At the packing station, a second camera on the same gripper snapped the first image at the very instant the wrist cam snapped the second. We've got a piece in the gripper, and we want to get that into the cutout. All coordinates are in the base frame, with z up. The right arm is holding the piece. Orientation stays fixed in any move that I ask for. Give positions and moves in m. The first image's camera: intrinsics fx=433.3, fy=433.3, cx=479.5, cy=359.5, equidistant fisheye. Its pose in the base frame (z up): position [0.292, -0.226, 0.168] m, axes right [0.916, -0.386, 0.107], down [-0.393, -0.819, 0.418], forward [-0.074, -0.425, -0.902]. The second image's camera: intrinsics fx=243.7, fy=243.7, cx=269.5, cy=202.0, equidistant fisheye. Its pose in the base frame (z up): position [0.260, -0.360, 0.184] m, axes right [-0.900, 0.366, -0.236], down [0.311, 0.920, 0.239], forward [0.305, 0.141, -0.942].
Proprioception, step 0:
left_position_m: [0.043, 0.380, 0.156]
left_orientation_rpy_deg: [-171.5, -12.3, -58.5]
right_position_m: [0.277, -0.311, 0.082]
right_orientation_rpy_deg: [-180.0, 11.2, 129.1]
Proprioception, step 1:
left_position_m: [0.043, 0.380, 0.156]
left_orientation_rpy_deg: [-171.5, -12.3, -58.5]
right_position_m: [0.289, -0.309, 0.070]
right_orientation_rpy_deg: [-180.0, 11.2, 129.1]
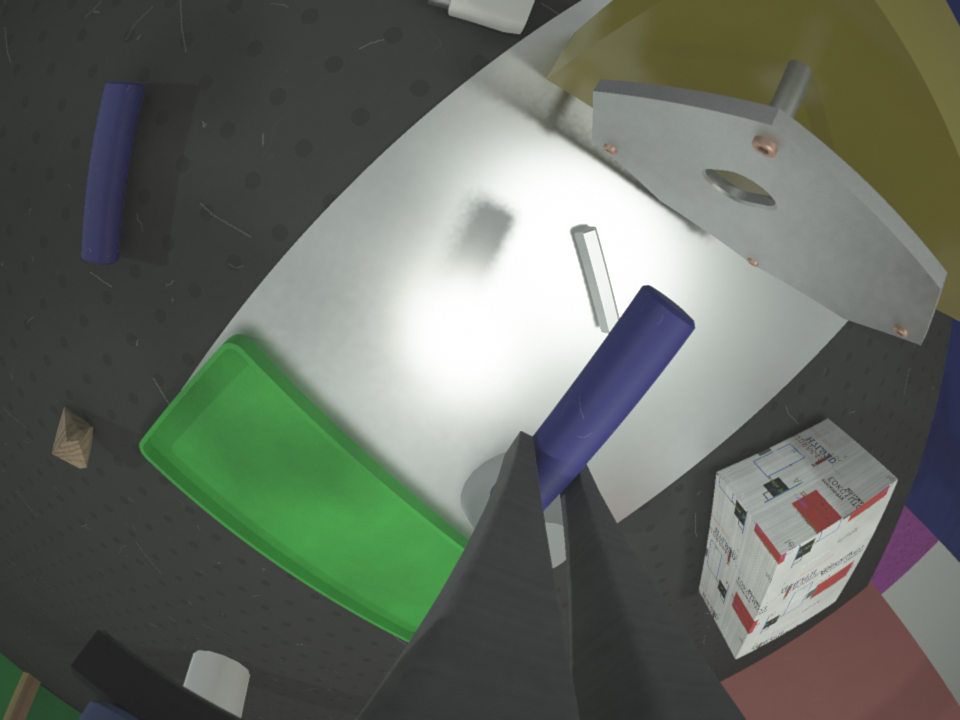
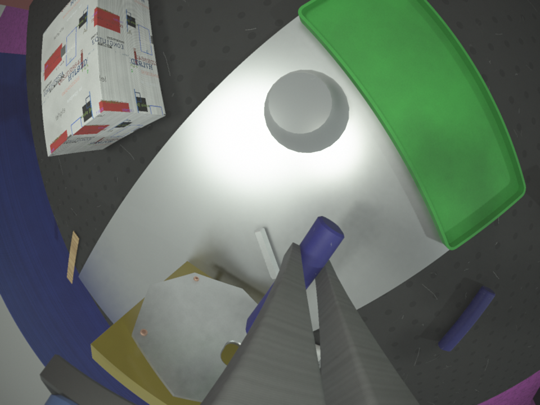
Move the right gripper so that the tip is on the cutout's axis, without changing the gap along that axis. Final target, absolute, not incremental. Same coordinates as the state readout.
[0.290, -0.310, 0.070]

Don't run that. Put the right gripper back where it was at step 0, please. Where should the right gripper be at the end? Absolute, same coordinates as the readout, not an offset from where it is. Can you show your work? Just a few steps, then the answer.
Now at [0.289, -0.309, 0.070]
Move by [-0.012, -0.002, 0.012]
x: 0.289 - 0.012 = 0.277
y: -0.309 - 0.002 = -0.311
z: 0.070 + 0.012 = 0.082
Answer: [0.277, -0.311, 0.082]

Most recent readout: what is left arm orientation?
[-171.5, -12.3, -58.5]
